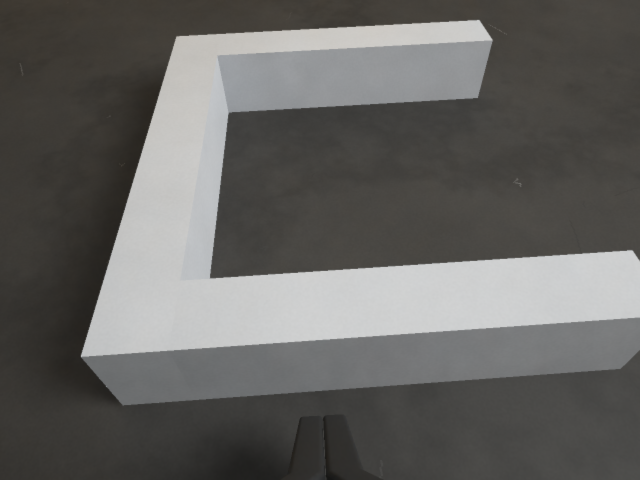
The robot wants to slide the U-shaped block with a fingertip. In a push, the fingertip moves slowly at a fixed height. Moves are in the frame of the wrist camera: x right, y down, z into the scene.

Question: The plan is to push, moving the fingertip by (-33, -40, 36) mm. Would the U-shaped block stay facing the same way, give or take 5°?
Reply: No.
